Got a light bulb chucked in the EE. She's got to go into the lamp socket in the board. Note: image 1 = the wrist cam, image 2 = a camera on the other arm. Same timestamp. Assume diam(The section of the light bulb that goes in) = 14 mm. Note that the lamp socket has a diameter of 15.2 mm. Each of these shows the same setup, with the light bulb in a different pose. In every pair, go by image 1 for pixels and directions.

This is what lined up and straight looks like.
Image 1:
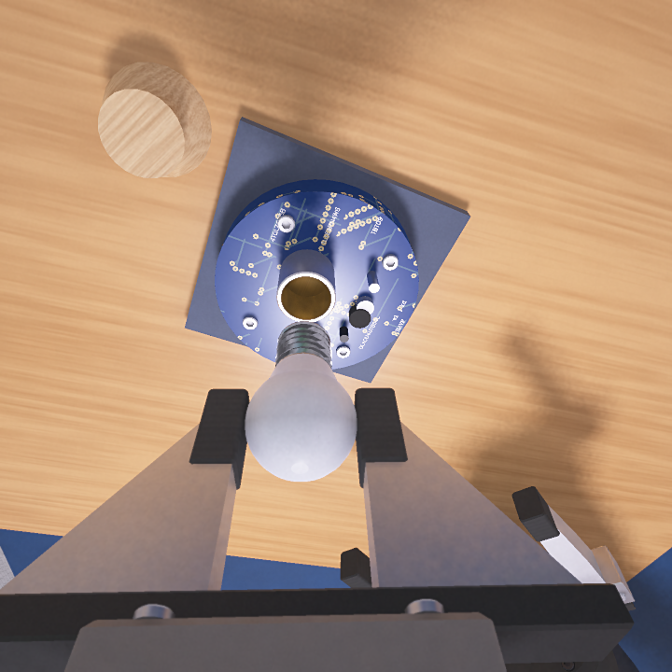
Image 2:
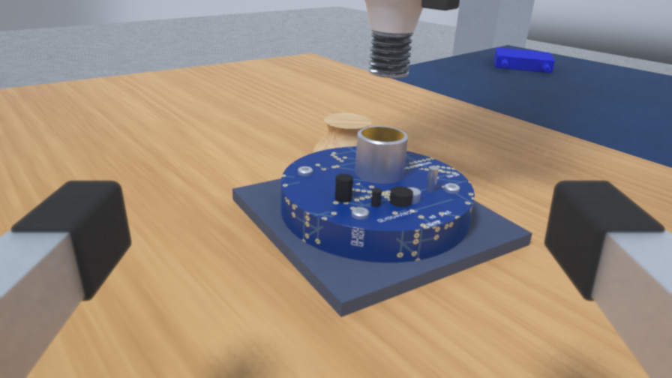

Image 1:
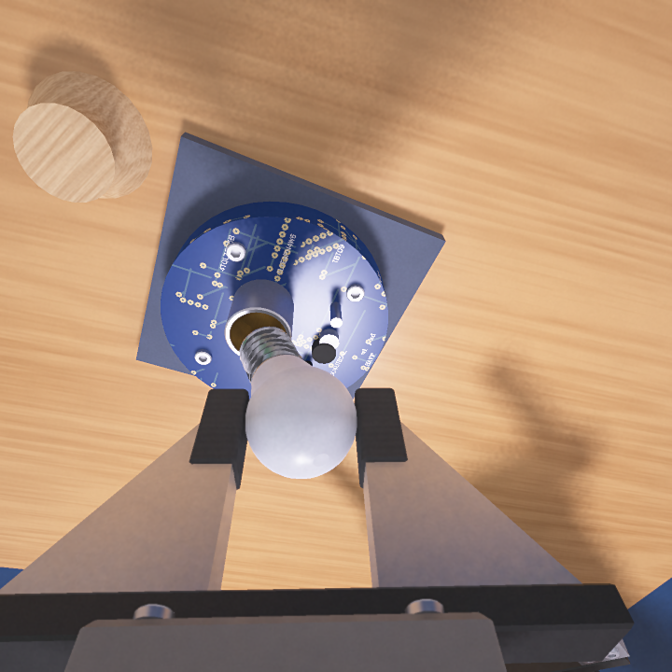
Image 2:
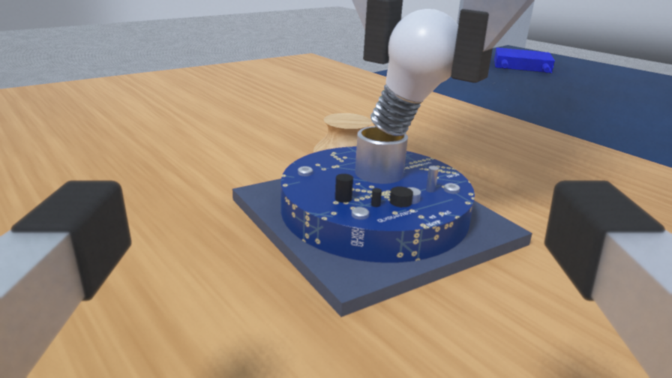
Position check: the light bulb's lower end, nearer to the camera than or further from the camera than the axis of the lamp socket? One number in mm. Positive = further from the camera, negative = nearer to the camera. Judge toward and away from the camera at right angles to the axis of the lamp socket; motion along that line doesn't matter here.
0
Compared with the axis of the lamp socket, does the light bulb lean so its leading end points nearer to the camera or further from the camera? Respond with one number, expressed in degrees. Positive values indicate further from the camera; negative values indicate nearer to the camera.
7.2
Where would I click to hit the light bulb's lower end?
[265, 348]

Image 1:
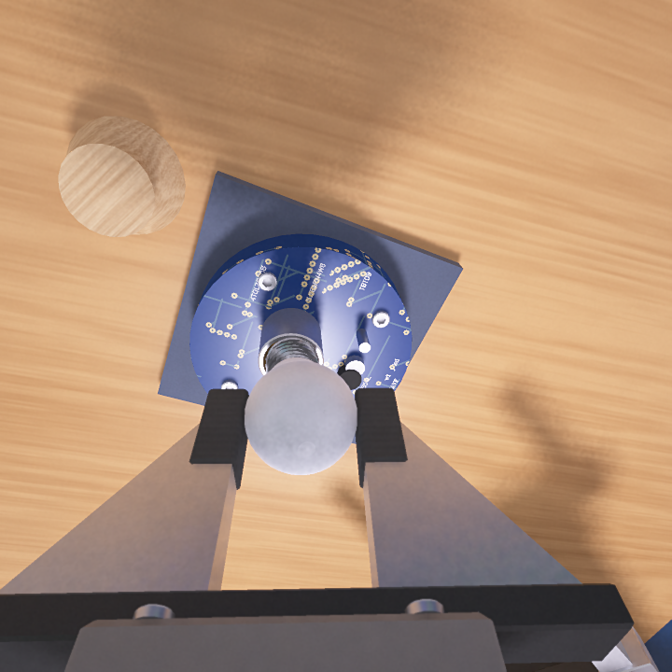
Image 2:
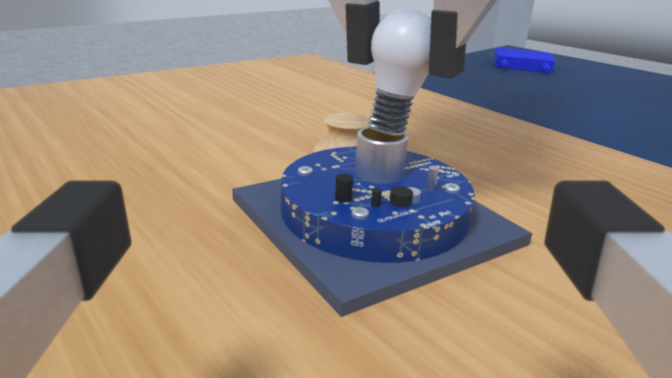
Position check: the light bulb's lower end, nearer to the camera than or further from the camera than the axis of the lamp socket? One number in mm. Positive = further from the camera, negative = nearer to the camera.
-2
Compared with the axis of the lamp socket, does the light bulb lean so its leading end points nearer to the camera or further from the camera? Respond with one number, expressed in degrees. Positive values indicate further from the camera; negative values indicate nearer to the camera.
9.2
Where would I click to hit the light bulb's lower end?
[291, 360]
